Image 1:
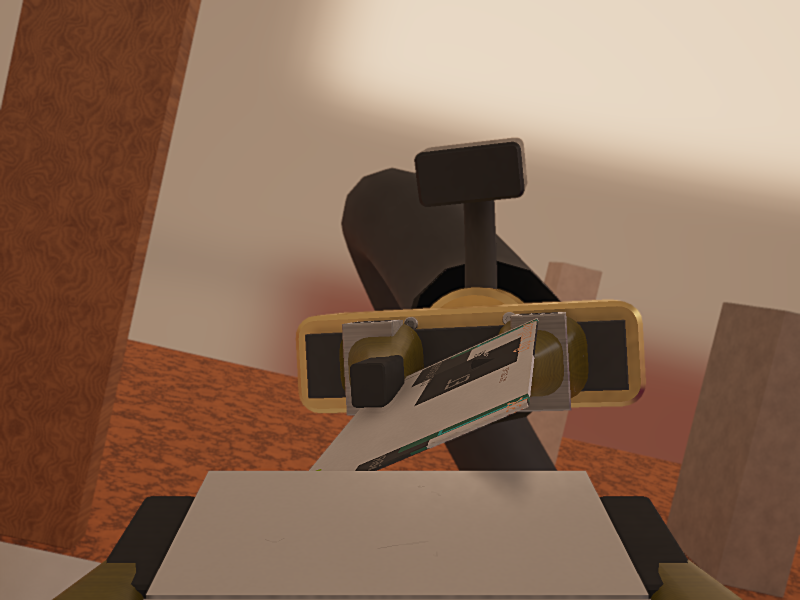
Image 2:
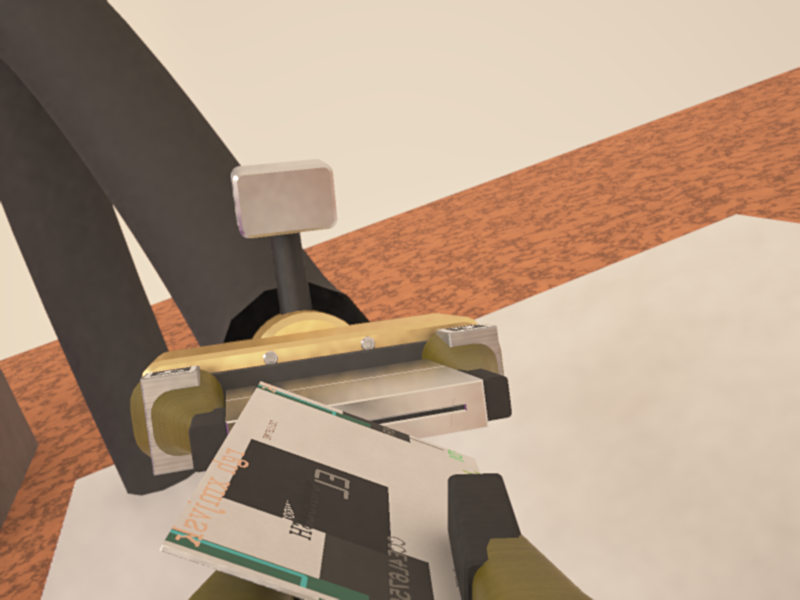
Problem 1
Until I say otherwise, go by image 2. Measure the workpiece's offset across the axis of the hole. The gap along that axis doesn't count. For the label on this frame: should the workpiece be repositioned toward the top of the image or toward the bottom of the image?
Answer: Bottom
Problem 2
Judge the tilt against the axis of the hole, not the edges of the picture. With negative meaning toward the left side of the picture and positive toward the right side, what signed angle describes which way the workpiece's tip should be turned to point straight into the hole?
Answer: -11°
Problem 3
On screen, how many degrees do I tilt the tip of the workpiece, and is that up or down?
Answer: 7°, down
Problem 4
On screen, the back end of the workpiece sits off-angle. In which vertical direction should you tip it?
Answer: Up
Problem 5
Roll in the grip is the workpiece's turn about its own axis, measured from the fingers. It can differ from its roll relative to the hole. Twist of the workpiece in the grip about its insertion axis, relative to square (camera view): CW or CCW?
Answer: CW
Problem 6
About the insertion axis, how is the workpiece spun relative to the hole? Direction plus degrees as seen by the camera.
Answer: CW 27°
